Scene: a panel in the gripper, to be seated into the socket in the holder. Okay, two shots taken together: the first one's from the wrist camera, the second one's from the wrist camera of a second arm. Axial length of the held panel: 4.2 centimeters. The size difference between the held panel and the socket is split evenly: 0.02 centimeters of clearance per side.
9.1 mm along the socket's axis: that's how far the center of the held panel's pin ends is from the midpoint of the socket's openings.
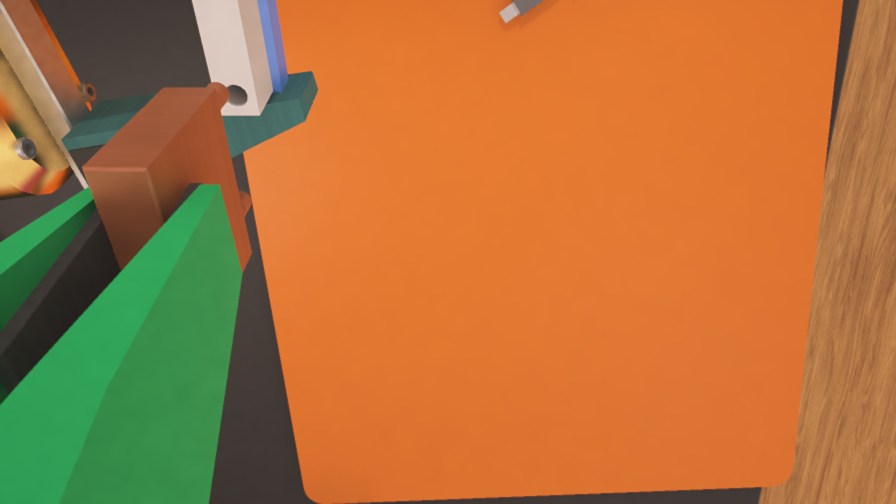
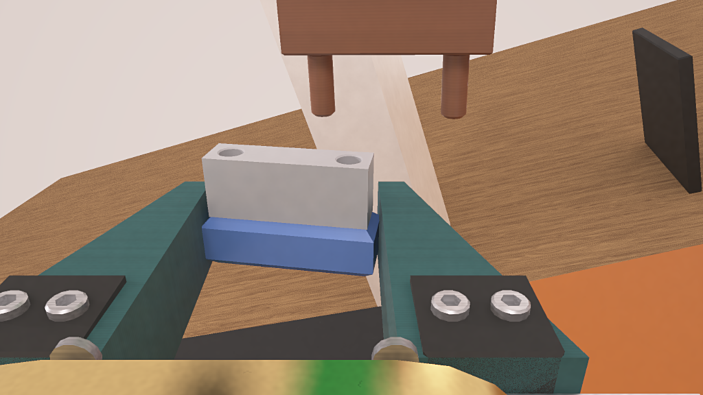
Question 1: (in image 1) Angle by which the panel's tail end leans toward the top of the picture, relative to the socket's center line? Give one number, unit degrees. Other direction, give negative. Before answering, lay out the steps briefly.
Leading end at [230, 147]
10 mm back along its center line: [215, 171]
If it were straight, that would be at [216, 173]
The difference has a component of 1.7 px toward the top of the picture
At about 4.66 px/mm, that's 1.7 / 4.66 = 0.4 mm
Its tail end leans asin(0.4 / 10) = 2° that way, so its leading end points toward the bottom of the picture
=> 2
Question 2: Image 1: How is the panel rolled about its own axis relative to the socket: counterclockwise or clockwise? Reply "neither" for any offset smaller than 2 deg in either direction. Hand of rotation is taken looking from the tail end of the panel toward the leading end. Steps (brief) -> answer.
Across its leading end, its midline runs from [220, 147] to [241, 147]
Matched to the socket, that would run from [220, 147] to [241, 147]
So it's rolled about 0°
=> neither
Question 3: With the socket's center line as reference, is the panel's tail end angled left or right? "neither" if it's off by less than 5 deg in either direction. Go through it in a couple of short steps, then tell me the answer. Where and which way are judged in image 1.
Leading end at [230, 147]
10 mm back along its center line: [215, 171]
If it were straight, that would be at [216, 173]
The difference has a component of 1.3 px left
At about 5.21 px/mm, that's 1.3 / 5.21 = 0.2 mm
Its tail end leans asin(0.2 / 10) = 1° that way, so its leading end points right
=> neither
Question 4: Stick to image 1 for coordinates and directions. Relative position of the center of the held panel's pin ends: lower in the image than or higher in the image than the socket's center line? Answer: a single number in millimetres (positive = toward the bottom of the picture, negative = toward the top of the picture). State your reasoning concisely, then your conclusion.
Leading end at [230, 147], socket at [223, 39]
Gap along the axis ≈ 9.1 mm
Pushed straight in, it lands at [242, 127]
Its miss has a component of 89.4 px toward the bottom of the picture
Scale that way ≈ 4.7 px/mm
Offset = 89.4 / 4.7 = 19.0 mm
=> 19.0
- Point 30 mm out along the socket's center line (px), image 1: [171, 105]
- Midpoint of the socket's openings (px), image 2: [289, 155]
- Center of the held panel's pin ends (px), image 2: [387, 115]
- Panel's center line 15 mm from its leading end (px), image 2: [386, 30]
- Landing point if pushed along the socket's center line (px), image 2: [385, 161]
